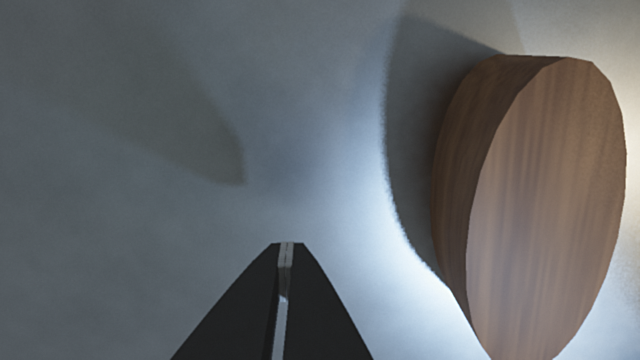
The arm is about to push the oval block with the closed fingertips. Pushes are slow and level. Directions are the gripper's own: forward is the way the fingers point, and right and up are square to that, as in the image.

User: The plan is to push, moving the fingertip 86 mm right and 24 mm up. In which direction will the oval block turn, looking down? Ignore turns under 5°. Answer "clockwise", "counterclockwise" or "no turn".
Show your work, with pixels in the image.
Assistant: The push goes from (288, 258) to (509, 205).
In the image, it goes mostly right.
The center of mass is at (510, 220). Projected to the push's height, it's at (530, 238).
The push's line passes above the center of mass.
Pushing right, above the center of mass, turns it clockwise.
Answer: clockwise
